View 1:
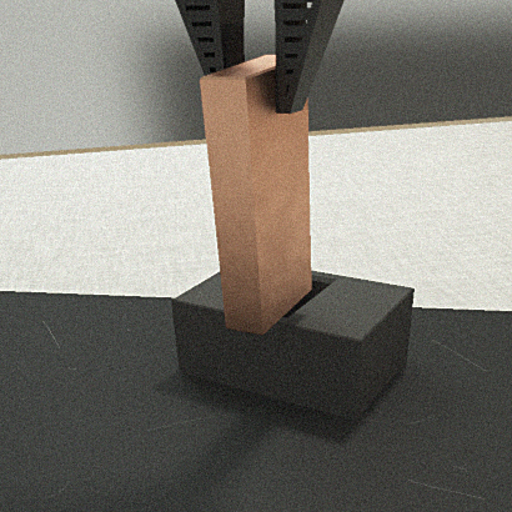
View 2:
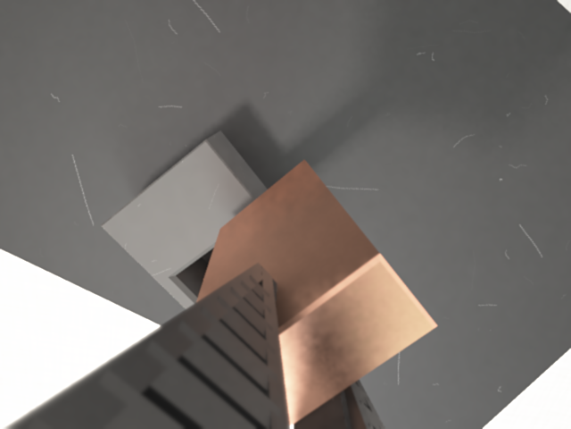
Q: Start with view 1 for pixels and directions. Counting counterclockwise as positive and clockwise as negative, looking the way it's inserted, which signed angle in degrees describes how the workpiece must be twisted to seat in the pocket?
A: -2°

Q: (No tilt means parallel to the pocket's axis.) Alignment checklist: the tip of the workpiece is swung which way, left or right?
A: right

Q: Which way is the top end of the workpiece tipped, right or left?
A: It's tipped left.

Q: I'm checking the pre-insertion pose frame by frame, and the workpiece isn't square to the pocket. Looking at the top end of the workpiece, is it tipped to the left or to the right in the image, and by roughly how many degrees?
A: To the left, about 2°

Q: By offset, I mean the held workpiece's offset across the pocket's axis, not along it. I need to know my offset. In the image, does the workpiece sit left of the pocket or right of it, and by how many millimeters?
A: Left of it, 9.6 mm

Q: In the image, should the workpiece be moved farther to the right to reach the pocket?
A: Yes

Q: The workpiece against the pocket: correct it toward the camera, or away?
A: away

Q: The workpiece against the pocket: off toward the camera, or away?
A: toward the camera

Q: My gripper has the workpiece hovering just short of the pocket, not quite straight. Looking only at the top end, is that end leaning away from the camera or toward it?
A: Toward the camera.

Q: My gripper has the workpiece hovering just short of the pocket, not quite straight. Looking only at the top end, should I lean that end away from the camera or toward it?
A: Away from the camera.
